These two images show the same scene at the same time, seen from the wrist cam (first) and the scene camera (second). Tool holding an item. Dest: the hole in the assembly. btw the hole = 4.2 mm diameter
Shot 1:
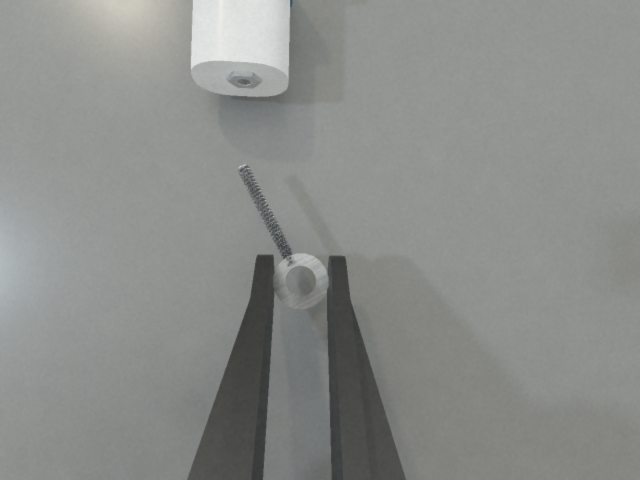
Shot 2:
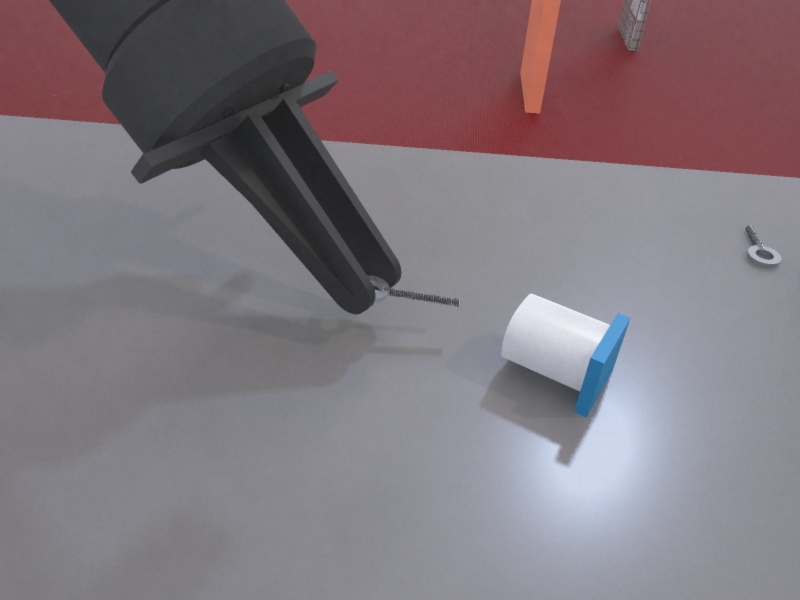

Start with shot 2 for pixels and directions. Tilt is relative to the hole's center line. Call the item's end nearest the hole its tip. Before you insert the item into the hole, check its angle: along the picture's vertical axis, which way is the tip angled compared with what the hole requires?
Up
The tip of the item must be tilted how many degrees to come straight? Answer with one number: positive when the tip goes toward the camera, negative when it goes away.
+25°
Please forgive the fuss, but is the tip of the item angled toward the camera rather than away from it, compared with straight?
No
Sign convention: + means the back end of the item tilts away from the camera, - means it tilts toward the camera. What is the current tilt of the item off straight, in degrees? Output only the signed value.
-25
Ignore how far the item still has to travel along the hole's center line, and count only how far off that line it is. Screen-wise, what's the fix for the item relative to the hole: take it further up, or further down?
Take it further up on the screen.
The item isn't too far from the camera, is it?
Yes, it is.
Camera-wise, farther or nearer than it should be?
Farther
